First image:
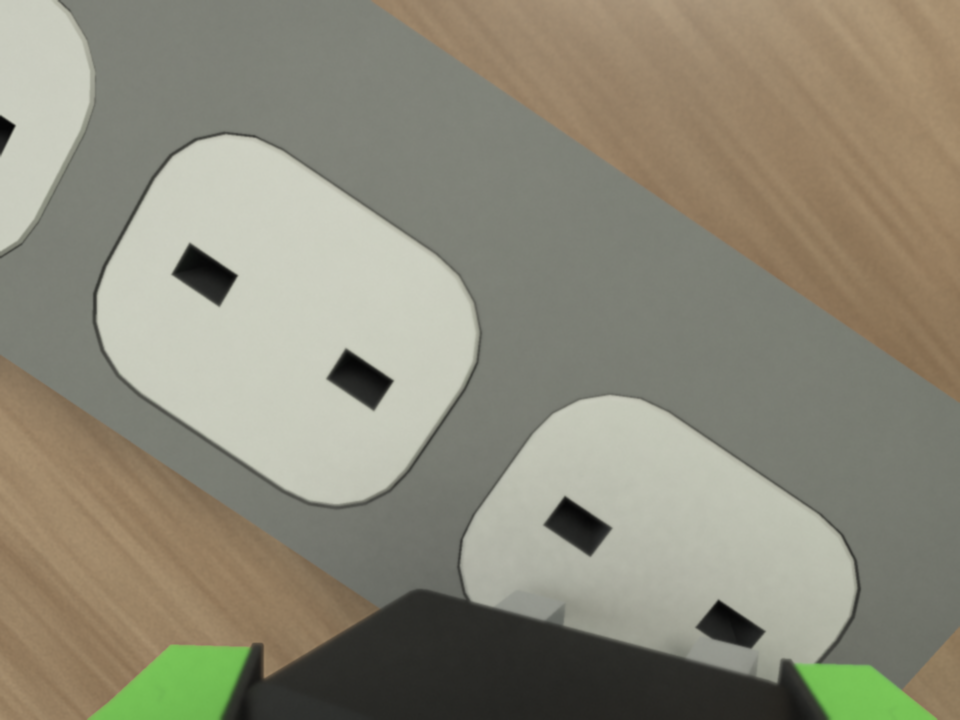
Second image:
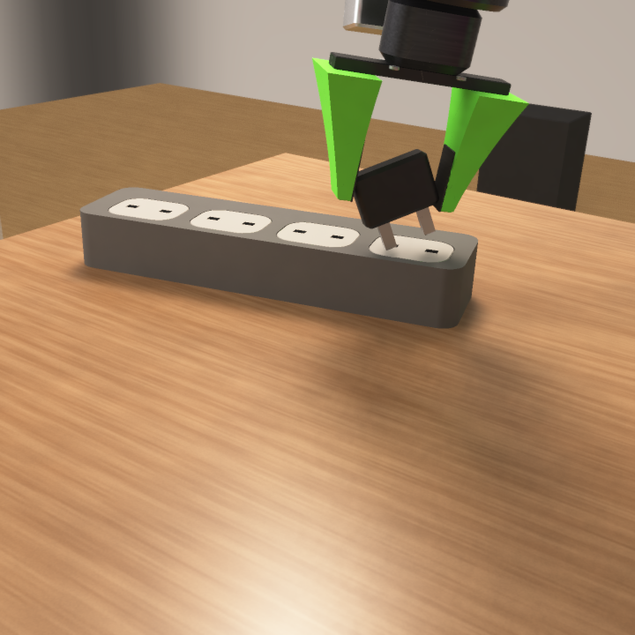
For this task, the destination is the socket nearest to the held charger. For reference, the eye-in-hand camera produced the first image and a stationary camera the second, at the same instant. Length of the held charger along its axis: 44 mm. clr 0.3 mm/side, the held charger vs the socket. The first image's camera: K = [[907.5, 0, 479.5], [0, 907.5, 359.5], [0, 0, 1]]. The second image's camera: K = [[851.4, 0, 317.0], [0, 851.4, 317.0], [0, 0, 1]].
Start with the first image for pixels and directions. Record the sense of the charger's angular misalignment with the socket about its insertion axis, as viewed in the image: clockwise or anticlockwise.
anticlockwise

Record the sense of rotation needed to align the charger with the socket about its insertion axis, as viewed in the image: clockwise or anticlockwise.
clockwise

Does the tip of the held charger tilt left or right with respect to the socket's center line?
right

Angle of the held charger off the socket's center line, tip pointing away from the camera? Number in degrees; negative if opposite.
+9.1

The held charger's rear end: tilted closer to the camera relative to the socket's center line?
yes

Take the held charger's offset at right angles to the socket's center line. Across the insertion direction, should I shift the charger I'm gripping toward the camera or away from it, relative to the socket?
I should shift it toward the camera.
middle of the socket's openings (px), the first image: [654, 578]
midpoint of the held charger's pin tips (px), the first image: [630, 633]
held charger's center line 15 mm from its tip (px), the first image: [585, 687]
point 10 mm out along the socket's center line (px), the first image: [661, 618]
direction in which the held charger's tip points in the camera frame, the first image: [0.44, -0.08, 0.89]
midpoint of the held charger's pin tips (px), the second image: [410, 240]
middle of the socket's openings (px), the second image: [411, 248]
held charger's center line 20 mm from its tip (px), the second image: [399, 205]
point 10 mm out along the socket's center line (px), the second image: [413, 230]
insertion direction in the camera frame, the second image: [-0.04, 0.91, 0.42]
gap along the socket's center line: 6 mm
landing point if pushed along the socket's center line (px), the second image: [409, 251]
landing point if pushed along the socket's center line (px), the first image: [627, 609]
